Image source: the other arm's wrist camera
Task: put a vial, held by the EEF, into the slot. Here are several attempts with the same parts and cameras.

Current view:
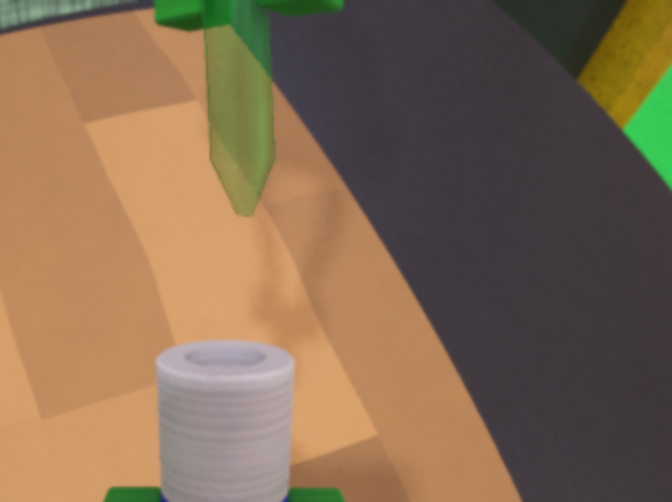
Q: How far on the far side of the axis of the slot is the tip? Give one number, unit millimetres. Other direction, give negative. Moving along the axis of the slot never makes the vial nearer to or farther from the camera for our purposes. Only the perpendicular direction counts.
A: 6.2

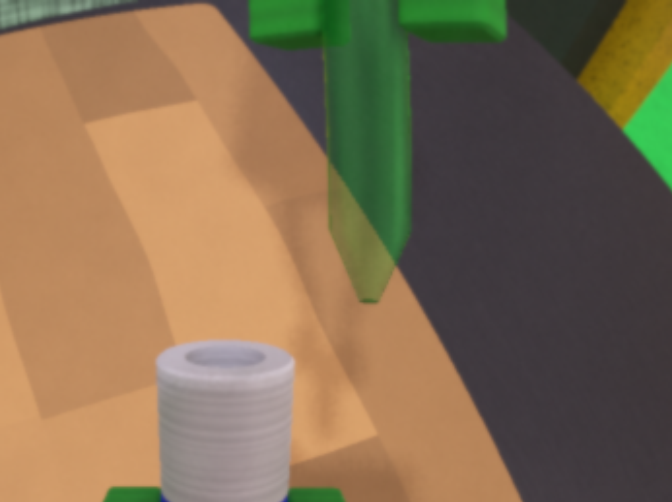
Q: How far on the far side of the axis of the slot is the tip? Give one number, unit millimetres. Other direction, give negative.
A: -12.3

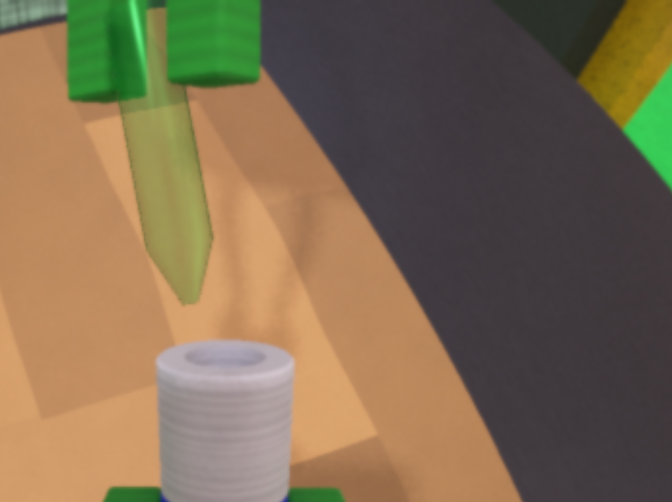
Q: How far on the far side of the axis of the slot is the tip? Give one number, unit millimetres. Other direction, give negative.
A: -0.9
